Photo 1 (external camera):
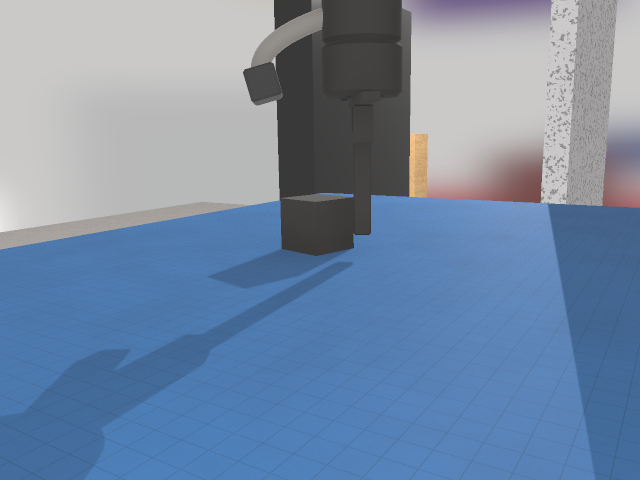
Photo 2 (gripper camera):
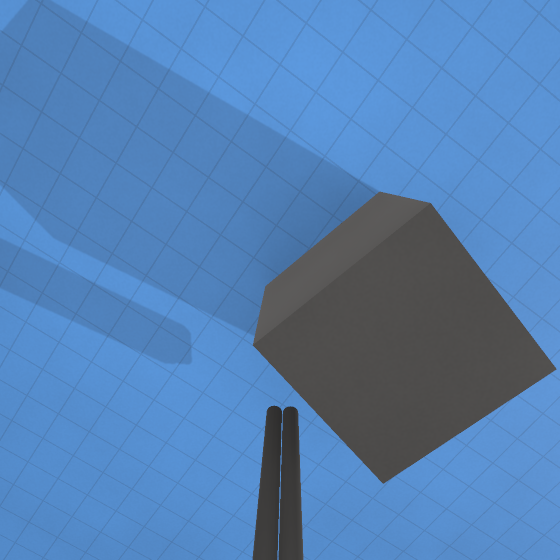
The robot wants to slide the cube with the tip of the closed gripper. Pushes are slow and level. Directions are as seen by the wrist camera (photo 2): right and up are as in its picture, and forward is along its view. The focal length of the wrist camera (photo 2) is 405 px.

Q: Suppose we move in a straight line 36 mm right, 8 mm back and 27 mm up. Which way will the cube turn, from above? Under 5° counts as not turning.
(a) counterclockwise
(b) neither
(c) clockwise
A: a
